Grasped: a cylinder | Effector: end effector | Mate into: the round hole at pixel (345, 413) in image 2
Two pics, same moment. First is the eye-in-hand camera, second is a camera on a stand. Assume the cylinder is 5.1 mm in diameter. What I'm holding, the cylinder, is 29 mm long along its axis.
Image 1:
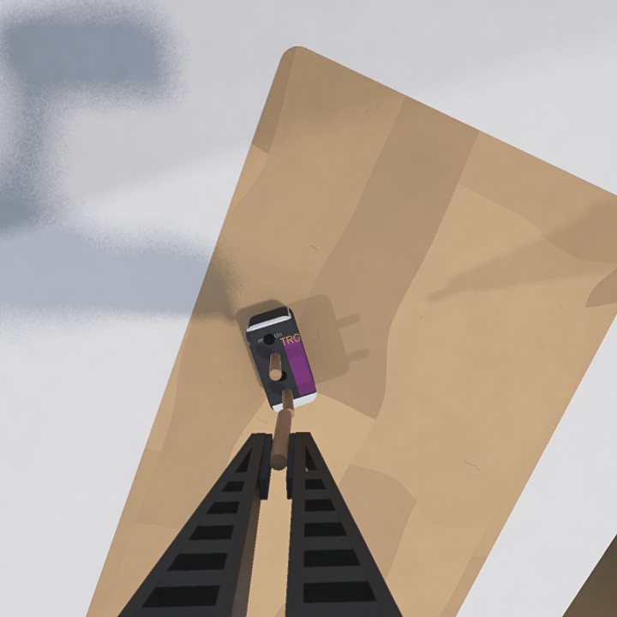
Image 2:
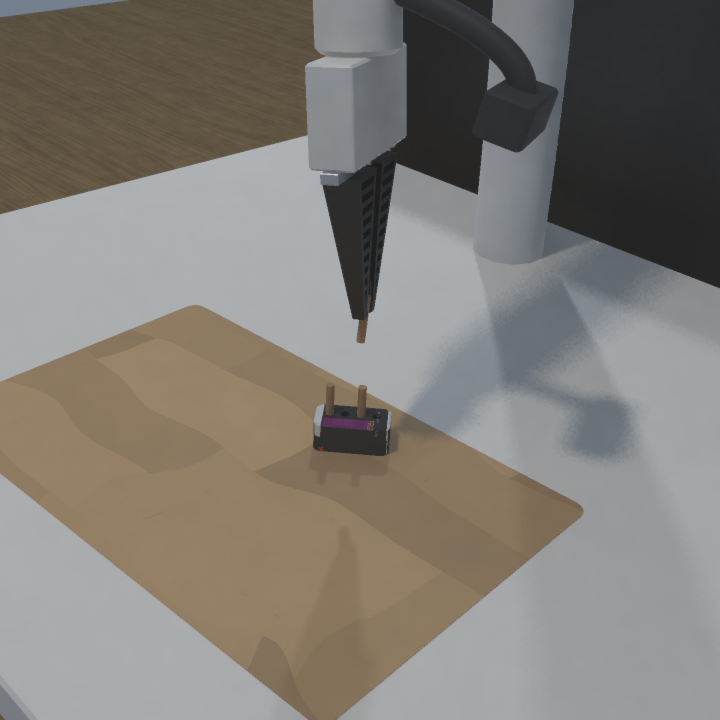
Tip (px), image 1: (284, 415)
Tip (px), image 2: (360, 341)
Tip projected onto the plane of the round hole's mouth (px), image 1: (281, 361)
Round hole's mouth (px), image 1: (281, 376)
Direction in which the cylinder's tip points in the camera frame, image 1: [-0.01, -0.16, 0.99]
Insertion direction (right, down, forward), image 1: [-0.10, -0.21, 0.97]
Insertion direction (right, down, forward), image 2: [-0.04, 0.86, 0.51]
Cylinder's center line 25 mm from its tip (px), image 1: (279, 454)
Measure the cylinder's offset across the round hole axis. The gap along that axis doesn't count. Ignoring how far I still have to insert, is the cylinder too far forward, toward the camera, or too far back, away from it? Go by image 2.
It's too far forward.
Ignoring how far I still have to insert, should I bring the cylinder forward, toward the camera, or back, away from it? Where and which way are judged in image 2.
I should bring it back.
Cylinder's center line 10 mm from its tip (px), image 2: (362, 326)
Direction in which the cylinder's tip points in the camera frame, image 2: [-0.12, 0.89, 0.45]
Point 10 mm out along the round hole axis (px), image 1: (281, 384)
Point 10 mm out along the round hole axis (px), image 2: (346, 400)
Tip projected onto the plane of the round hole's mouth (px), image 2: (356, 417)
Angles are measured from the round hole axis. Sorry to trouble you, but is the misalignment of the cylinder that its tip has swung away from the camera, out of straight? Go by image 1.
Yes
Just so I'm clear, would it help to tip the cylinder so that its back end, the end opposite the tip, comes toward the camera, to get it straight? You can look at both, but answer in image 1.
No
